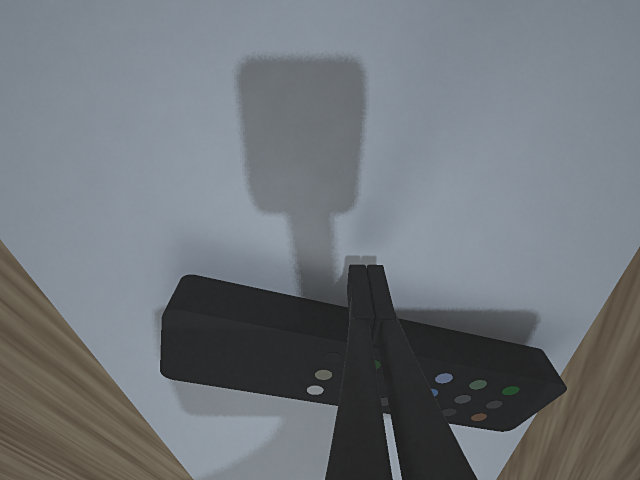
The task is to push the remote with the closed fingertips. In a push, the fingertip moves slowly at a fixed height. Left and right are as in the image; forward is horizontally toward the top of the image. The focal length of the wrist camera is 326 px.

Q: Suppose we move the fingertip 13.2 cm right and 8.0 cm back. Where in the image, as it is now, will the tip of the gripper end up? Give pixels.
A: (621, 399)

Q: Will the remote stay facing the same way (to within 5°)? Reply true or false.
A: true
